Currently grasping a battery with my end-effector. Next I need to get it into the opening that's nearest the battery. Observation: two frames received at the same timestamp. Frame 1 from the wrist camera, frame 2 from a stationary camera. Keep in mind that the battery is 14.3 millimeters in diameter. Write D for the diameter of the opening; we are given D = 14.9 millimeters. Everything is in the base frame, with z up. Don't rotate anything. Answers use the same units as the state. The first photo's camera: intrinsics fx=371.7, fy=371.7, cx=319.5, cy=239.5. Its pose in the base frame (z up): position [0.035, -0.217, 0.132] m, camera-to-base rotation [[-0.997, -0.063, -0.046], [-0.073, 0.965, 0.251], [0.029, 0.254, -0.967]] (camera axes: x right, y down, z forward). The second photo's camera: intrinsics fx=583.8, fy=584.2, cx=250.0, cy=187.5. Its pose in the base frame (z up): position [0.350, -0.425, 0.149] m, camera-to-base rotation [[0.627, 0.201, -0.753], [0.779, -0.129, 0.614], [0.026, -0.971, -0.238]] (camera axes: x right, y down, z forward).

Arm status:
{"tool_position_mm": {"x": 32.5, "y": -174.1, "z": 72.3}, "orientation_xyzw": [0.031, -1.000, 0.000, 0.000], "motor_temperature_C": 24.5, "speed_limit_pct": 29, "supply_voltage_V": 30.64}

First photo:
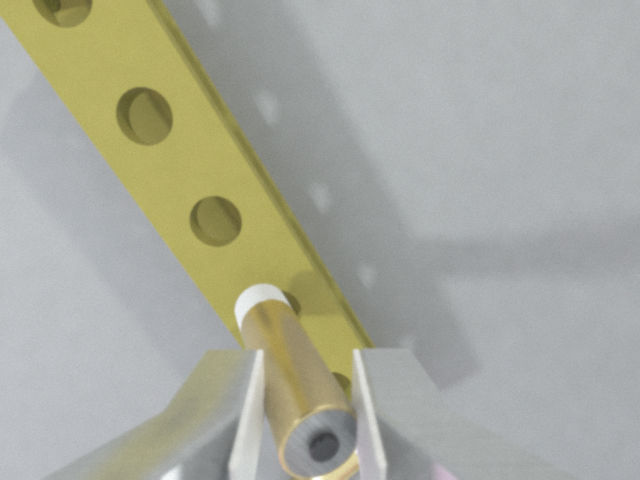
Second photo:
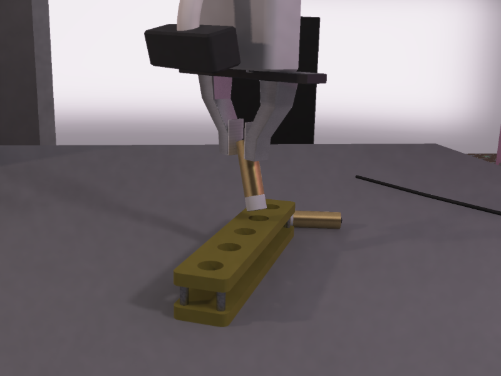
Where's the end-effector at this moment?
{"x": 32.5, "y": -174.1, "z": 72.3}
